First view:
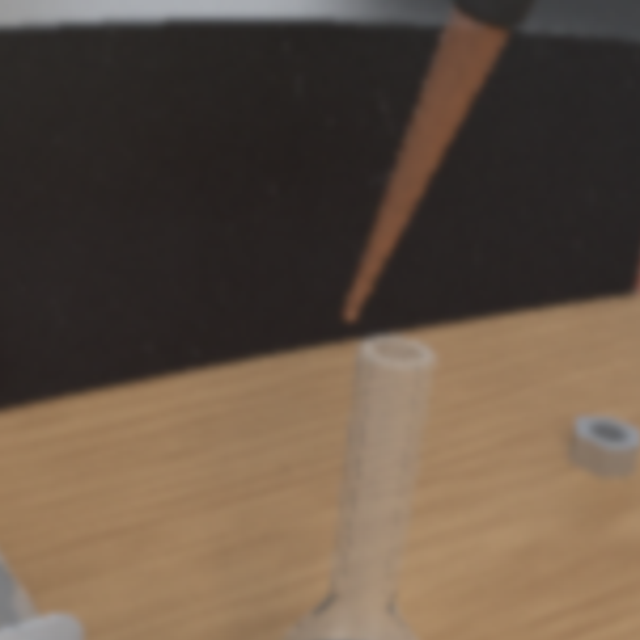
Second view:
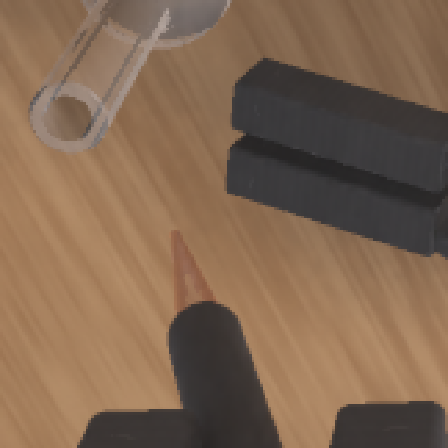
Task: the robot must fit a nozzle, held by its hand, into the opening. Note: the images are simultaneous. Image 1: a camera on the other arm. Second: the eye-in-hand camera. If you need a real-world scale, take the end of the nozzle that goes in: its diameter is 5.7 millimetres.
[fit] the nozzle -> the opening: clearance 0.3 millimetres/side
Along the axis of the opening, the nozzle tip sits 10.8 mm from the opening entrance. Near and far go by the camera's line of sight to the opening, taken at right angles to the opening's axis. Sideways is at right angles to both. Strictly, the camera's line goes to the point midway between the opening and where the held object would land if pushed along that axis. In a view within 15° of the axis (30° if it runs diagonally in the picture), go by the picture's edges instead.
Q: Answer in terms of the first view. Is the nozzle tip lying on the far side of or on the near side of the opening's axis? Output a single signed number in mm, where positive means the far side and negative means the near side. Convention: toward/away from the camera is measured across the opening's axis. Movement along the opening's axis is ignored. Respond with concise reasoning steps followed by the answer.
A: The first view: tip at (348, 316), opening at (397, 350)
The second view: tip at (175, 233), opening at (67, 118)
Let g be the gap along the axis, d the offset away from the first view's camera, and s the offset to the right in the first view
s ≈ -6.3 mm
In the first view it looks 3.1 mm out along the axis: 0.92 g + 0.39 d + 0.01 s = 3.1
In the second view it looks 18.6 mm across the axis (right is positive): -0.96 d - 0.28 s = 18.6
Solving: g = 10.9 mm, d = -17.5 mm
=> -17.5
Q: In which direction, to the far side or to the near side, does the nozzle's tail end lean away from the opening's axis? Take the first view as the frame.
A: near side
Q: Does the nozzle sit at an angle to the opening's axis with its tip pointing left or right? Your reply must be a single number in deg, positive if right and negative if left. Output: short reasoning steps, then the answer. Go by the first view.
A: Tip at (348, 316)
30 mm back along its center line: (450, 88)
If it were straight, that would be at (378, 53)
The difference has a component of 75.2 px right
At about 10.04 px/mm, that's 75.2 / 10.04 = 7.5 mm
Its tail end leans asin(7.5 / 30) = 14° that way, so its tip points left
=> -14
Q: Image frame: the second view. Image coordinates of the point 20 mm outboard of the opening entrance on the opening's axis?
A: (25, 188)
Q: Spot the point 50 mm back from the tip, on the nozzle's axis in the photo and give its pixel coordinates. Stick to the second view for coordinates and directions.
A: (214, 372)
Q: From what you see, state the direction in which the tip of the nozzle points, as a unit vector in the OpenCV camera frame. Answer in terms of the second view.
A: [-0.30, -0.14, 0.94]
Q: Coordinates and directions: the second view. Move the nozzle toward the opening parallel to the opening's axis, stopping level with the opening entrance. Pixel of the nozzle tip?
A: (191, 195)
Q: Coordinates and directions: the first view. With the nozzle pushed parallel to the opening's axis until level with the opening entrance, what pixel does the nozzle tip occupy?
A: (338, 402)
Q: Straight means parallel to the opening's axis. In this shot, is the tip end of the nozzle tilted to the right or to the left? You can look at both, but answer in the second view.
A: It's tilted to the left.
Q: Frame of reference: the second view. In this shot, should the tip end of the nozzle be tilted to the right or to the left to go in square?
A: It should be tilted to the right.
